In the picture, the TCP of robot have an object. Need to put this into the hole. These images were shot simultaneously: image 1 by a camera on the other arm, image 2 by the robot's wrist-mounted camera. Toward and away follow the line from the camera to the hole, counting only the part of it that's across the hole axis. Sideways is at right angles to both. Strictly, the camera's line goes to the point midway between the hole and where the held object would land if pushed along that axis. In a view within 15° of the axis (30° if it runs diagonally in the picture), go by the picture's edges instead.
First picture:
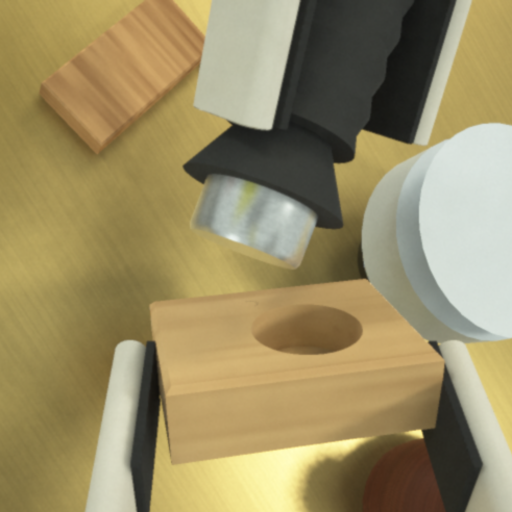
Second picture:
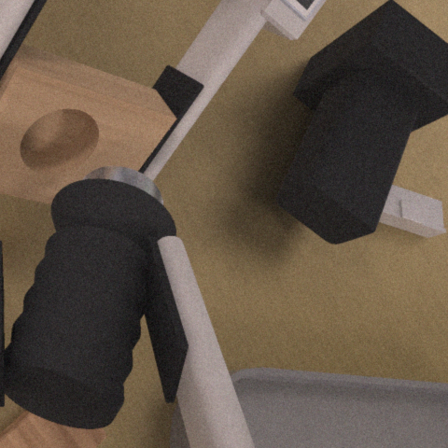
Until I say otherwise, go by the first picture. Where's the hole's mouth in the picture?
(306, 327)

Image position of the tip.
(242, 249)

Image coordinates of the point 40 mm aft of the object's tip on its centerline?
(318, 50)

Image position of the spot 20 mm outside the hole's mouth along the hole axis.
(307, 233)

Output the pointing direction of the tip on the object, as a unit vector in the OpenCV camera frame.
[-0.35, 0.93, -0.01]

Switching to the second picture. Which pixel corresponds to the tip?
(121, 195)

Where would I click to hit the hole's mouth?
(59, 143)

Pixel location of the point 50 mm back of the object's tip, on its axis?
(66, 362)

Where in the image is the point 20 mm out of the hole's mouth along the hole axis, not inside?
(82, 192)

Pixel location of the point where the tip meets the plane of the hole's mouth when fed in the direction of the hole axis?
(98, 152)

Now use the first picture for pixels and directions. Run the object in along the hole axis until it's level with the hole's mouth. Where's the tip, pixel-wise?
(245, 336)

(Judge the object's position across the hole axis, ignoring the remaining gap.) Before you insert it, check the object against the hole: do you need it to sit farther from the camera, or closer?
Farther

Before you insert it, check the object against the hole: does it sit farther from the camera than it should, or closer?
Closer

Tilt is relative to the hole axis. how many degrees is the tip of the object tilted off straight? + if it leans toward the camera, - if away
+27°

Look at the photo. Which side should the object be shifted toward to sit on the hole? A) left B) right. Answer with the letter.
B

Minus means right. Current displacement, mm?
12.2 mm

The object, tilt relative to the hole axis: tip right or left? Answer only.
left

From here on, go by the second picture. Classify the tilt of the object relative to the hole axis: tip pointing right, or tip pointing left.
right
